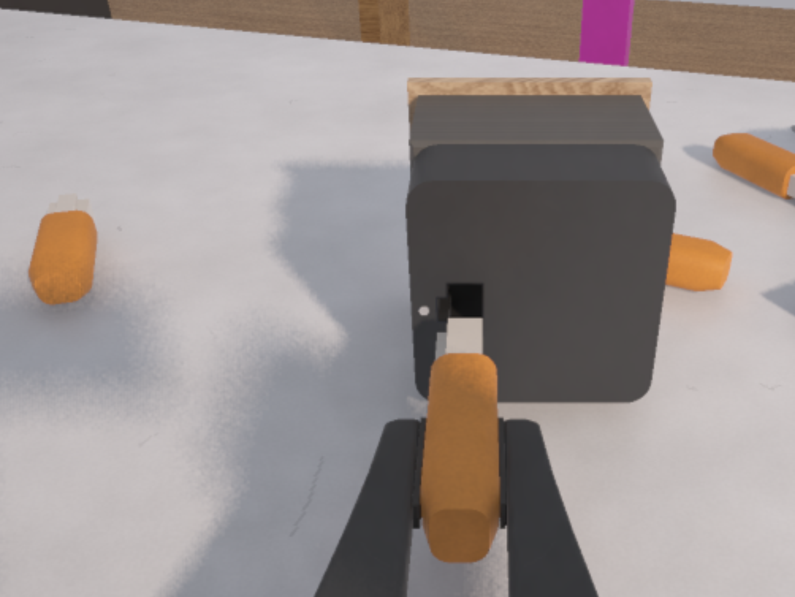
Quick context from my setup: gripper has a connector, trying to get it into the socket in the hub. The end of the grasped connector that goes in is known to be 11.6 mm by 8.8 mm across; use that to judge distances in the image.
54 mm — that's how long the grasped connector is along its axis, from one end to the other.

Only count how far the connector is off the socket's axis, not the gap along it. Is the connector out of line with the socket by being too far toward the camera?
No

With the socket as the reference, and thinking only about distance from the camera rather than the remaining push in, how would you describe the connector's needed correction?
Closer to the camera

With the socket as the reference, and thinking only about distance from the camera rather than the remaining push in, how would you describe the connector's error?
Further from the camera than the target
